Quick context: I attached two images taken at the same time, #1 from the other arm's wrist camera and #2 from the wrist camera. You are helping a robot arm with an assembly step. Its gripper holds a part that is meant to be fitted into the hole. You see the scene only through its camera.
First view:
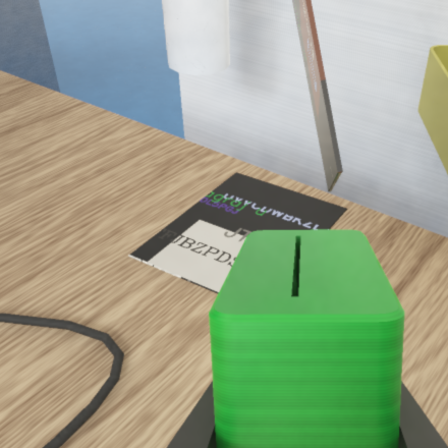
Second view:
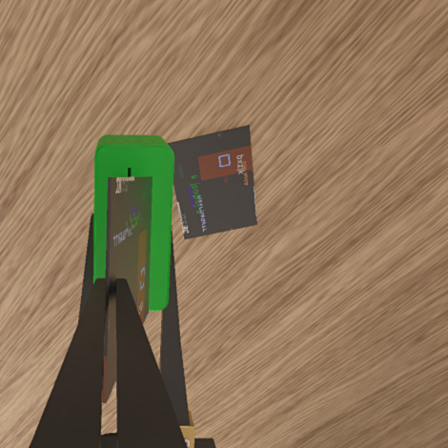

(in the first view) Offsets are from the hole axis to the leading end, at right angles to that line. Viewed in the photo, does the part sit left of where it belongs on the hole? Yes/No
No
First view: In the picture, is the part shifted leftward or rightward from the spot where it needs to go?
It's shifted rightward.
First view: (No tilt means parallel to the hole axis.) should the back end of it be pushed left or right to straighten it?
right
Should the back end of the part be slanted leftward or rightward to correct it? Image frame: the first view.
It should be slanted rightward.
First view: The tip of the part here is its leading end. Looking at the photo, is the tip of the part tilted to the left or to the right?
To the right.
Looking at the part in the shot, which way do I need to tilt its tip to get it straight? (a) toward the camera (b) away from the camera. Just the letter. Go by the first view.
b
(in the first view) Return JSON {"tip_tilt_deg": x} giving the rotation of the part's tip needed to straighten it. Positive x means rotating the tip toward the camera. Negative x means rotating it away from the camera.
{"tip_tilt_deg": -10.3}
